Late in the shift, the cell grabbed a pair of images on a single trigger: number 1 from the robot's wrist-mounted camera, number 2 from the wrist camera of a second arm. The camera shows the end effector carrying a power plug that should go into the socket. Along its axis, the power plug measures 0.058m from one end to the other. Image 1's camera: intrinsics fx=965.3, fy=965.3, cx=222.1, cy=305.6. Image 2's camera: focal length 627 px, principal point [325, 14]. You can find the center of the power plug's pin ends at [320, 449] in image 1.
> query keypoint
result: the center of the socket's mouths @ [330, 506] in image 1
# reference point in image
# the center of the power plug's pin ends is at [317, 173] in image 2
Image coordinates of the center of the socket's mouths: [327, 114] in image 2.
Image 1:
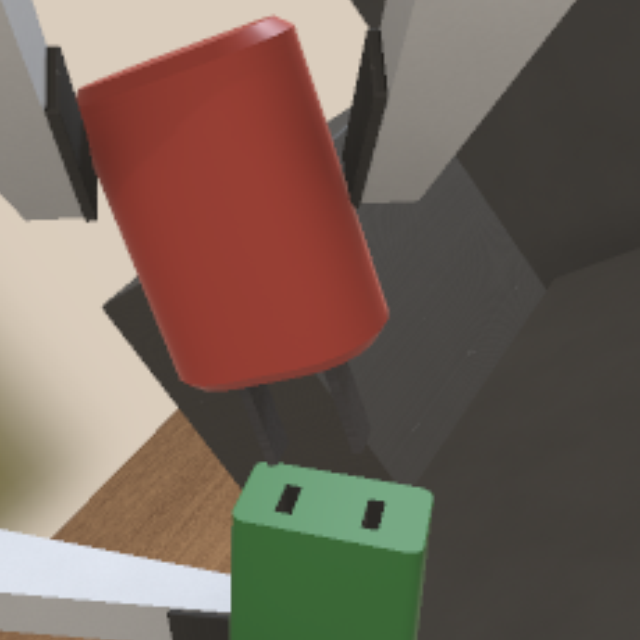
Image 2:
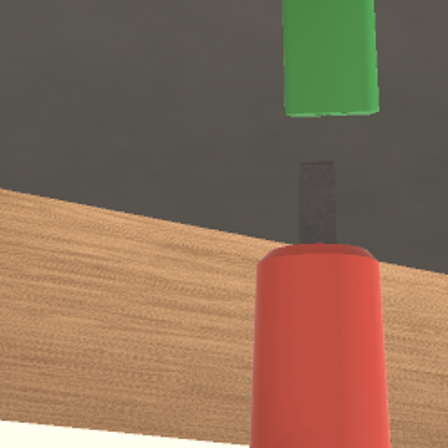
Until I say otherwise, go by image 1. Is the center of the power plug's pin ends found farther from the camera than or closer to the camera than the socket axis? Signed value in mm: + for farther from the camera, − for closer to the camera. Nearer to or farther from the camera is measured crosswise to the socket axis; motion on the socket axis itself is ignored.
-2.1

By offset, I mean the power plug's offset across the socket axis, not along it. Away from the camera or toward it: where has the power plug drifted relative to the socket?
Toward it

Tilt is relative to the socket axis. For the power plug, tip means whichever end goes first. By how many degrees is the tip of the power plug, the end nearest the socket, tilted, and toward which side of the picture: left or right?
21° to the right

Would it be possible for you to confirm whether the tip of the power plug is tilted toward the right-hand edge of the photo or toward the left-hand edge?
It is tilted toward the right-hand edge.

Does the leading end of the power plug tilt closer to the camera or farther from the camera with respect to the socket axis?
Closer

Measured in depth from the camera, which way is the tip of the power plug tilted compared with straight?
Toward the camera

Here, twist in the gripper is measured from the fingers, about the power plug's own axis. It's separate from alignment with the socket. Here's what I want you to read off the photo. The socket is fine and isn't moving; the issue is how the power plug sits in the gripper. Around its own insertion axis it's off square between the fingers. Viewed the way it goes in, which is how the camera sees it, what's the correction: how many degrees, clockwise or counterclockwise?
20 degrees counterclockwise

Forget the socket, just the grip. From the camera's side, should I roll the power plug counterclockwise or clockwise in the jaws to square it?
counterclockwise
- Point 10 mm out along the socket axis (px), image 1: [334, 448]
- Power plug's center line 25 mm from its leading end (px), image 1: [261, 290]
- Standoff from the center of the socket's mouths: 10.9 mm
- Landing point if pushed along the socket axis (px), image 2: [315, 114]
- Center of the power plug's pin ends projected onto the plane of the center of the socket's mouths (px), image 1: [316, 513]

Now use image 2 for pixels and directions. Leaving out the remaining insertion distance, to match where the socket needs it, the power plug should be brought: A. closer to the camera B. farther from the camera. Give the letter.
B

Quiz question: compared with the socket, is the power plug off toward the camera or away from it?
Toward it

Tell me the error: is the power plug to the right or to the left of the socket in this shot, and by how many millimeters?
To the left, 2.4 millimeters

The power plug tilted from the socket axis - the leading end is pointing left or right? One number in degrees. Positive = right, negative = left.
1
